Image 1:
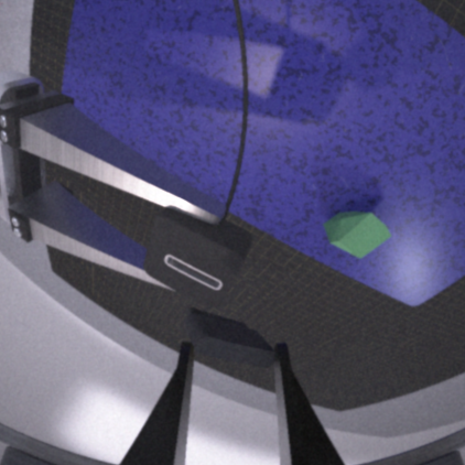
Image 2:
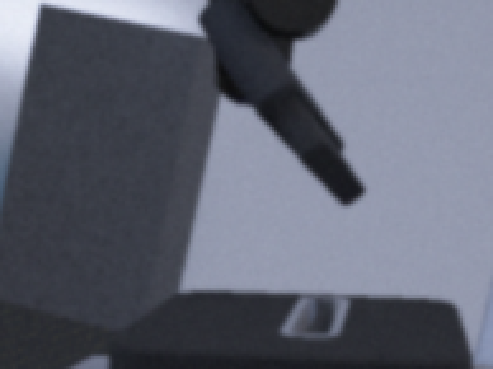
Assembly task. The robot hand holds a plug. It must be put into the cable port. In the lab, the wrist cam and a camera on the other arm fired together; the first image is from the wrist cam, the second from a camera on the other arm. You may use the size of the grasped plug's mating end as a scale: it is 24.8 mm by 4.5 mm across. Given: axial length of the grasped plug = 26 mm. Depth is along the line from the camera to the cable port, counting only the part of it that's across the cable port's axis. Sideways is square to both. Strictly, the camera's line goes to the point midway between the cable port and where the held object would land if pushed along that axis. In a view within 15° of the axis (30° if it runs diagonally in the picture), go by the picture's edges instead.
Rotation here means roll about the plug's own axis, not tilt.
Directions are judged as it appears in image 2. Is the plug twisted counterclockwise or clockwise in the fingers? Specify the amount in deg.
Counterclockwise, 25 degrees
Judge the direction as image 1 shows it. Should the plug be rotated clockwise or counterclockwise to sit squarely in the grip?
Counterclockwise
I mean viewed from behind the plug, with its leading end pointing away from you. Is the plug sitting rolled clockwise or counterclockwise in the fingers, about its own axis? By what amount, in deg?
Clockwise, 25 degrees
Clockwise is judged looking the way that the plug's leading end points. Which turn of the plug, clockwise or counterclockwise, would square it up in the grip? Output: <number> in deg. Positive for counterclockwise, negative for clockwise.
25
